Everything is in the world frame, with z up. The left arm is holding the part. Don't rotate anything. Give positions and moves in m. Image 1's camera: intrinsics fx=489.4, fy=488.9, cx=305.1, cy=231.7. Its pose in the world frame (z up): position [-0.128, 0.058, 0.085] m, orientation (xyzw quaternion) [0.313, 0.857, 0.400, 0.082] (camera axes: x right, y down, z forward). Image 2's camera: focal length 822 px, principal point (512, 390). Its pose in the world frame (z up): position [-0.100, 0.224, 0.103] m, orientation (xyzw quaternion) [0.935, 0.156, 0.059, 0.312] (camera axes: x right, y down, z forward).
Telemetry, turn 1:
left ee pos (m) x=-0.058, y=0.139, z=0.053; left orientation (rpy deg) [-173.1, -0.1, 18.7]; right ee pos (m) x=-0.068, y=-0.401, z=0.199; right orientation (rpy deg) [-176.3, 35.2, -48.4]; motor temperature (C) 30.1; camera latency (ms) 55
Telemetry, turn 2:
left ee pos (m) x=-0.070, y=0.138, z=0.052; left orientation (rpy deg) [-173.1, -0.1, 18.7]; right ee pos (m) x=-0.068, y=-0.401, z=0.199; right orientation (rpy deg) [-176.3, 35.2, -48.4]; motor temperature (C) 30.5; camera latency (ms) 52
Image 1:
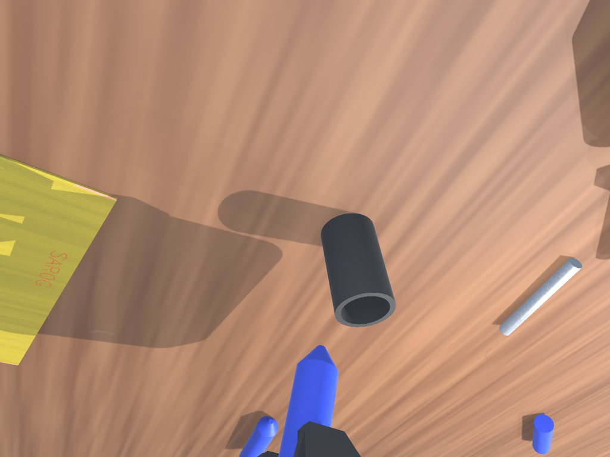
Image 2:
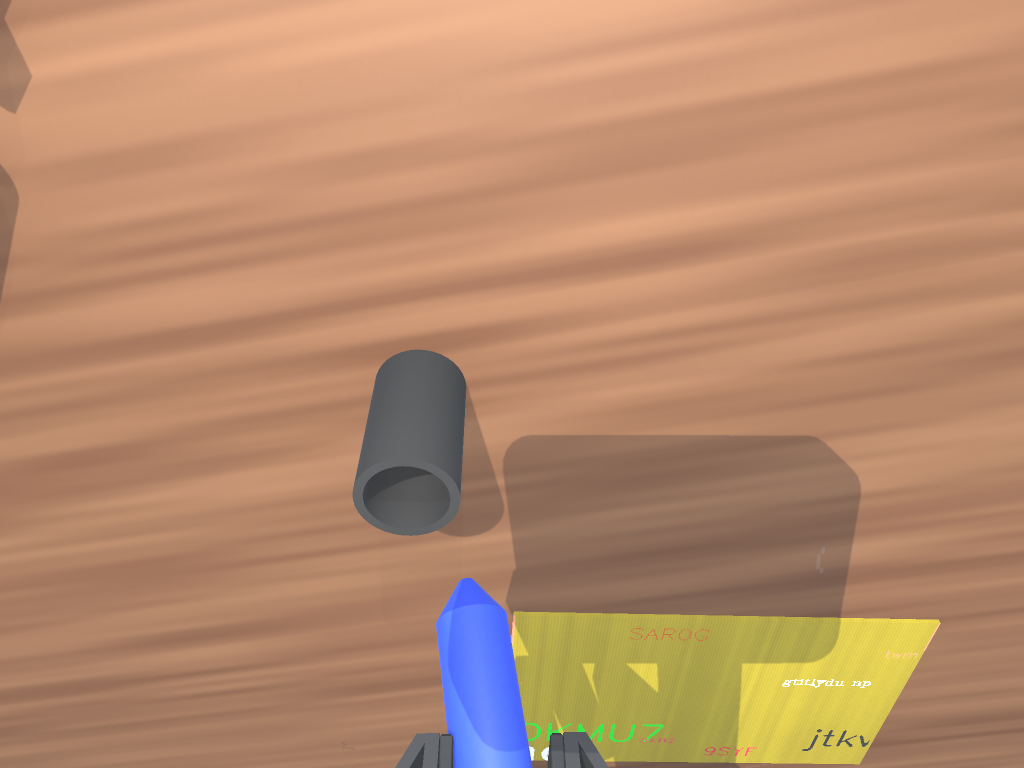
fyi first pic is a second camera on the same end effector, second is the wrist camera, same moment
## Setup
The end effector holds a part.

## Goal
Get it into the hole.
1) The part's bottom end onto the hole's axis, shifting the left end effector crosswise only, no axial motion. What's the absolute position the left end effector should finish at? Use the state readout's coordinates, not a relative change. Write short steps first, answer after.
Now at x=-0.070, y=0.138, z=0.052
Move by x=-0.010, y=0.005, z=0.000
x: -0.070 - 0.010 = -0.080
y: 0.138 + 0.005 = 0.143
z: 0.052 + 0.000 = 0.052
Answer: x=-0.080, y=0.143, z=0.052

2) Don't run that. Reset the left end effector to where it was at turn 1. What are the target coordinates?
x=-0.058, y=0.139, z=0.053
